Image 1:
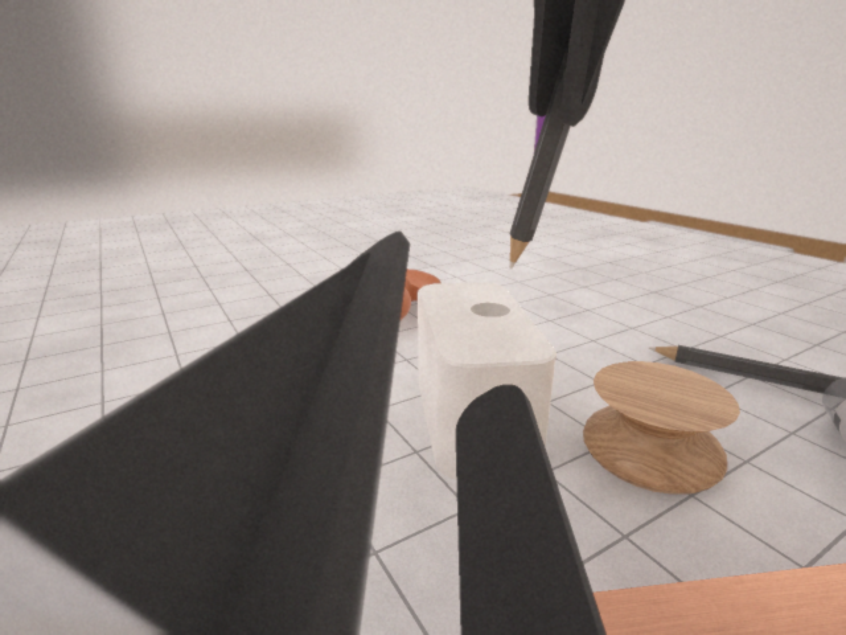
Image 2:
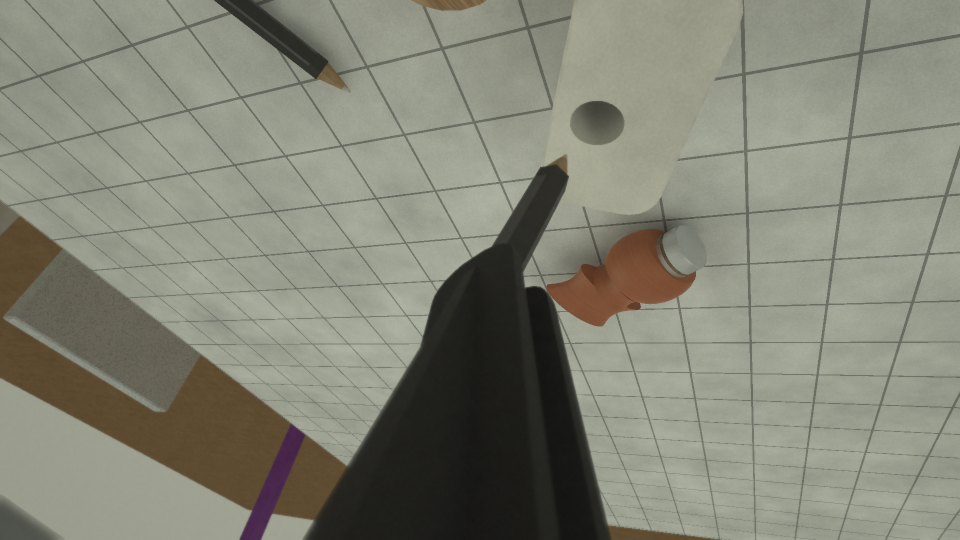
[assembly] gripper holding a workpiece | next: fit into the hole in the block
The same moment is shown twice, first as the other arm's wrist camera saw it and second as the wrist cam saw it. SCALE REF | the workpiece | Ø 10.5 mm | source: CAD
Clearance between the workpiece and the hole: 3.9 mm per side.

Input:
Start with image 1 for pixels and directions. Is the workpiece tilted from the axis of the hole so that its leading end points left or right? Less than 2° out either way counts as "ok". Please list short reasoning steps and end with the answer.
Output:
Leading end at [510, 268]
50 mm back along its center line: [546, 157]
If it were straight, that would be at [519, 151]
The difference has a component of 27.1 px right
At about 2.52 px/mm, that's 27.1 / 2.52 = 10.8 mm
Its back end leans asin(10.8 / 50) = 12° that way, so its leading end points left
Final answer: Left

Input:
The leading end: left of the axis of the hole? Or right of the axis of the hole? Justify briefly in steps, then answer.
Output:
Leading end at [510, 268], hole at [490, 309]
Gap along the axis ≈ 19.5 mm
Pushed straight in, it lands at [507, 309]
Its miss has a component of 17.5 px right
Scale that way ≈ 2.18 px/mm
Offset = 17.5 / 2.18 = 8.0 mm
Final answer: Right

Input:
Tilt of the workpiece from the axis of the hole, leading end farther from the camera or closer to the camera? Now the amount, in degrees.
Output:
Farther, 7°

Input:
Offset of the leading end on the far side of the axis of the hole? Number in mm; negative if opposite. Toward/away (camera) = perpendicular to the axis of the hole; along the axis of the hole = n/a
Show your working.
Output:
Image 1: leading end at [510, 268], hole at [490, 309]
Image 2: leading end at [565, 155], hole at [596, 123]
Let g be the gap along the axis, d the offset away from image 1's camera, and s the offset to the right in image 1
s ≈ 8.0 mm
In image 1 it looks 18.8 mm out along the axis: 0.93 g + 0.37 d - 0.01 s = 18.8
In image 2 it looks 10.8 mm out along the axis: 0.6 g + 0.74 d - 0.3 s = 10.8
Solving: g = 19.5 mm, d = 2.0 mm
Final answer: 2.0
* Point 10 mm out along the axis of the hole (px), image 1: [491, 289]
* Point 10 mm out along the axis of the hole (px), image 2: [594, 142]
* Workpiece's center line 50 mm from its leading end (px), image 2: [515, 244]
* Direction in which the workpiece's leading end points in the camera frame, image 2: [0.37, -0.60, 0.71]
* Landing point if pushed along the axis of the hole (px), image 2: [573, 118]

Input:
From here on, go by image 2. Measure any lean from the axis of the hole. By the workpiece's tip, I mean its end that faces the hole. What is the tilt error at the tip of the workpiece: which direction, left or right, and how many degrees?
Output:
Right, 9°

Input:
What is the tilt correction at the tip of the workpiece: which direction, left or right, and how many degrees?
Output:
Left, 9°

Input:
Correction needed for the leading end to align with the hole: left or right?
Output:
Right

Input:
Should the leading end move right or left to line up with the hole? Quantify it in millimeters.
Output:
Right, 8.2 mm
